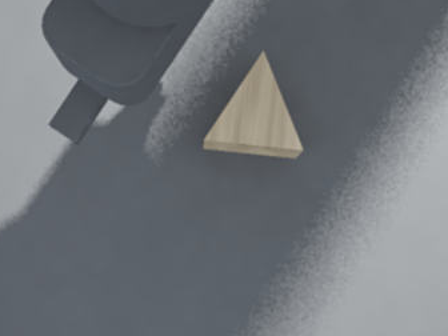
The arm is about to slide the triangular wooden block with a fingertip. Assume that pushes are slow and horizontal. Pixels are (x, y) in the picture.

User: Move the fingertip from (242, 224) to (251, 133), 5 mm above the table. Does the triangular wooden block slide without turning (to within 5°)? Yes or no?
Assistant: Yes

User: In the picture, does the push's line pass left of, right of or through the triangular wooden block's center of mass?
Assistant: Through it

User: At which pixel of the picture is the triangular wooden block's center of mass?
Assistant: (254, 119)
